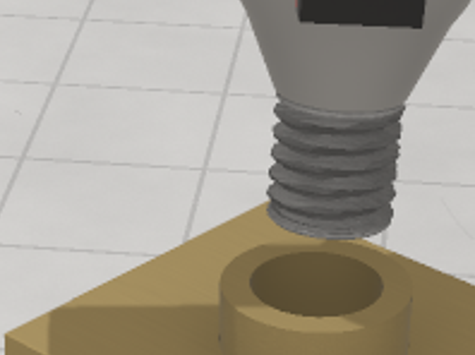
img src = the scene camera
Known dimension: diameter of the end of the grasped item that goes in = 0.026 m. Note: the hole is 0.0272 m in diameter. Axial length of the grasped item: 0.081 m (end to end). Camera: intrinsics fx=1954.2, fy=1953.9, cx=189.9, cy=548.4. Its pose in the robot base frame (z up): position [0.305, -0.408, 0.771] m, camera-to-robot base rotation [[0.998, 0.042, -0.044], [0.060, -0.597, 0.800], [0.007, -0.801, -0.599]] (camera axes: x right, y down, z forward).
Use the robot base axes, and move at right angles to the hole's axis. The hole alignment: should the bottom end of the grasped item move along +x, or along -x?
-x

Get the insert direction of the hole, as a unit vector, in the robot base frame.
[0.00, 0.00, -1.00]

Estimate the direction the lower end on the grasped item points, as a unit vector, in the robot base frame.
[-0.04, -0.12, -0.99]

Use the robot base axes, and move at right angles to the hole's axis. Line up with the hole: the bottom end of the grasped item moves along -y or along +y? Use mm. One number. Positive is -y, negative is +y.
+3.4

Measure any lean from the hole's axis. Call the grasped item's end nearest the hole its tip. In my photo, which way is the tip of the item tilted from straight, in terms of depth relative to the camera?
Toward the camera

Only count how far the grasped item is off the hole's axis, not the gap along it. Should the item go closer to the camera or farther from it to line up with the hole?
Closer

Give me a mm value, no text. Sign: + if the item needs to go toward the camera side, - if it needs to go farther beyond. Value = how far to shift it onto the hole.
3.4
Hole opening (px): x=316, y=283
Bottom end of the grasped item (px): x=328, y=218
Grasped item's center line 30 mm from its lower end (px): x=342, y=70
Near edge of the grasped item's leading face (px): x=327, y=239
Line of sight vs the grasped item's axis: 70°
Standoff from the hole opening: 13.0 mm
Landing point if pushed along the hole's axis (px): x=325, y=275
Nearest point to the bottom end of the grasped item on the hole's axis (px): x=319, y=225
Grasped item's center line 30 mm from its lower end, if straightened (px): x=336, y=76
